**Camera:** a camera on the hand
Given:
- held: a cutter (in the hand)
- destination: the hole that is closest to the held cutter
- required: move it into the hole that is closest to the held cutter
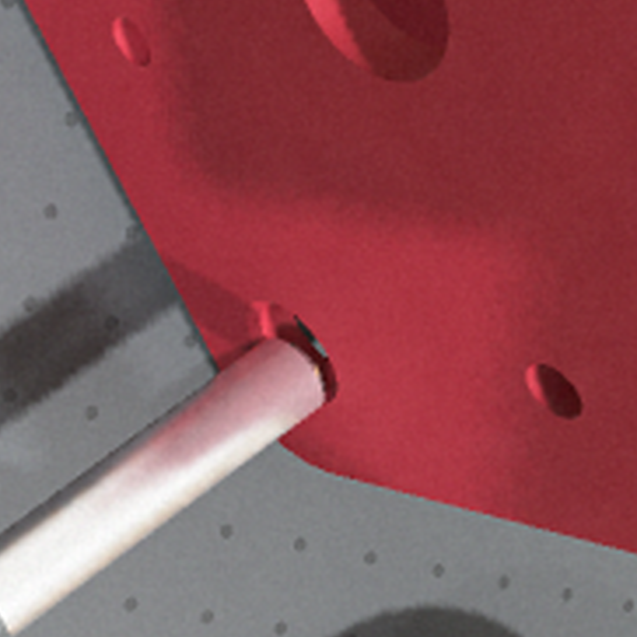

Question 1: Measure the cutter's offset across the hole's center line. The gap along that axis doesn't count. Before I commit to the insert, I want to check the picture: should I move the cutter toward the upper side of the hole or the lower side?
Move it toward the upper side in the picture.

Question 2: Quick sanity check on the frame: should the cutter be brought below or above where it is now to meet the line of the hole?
Above
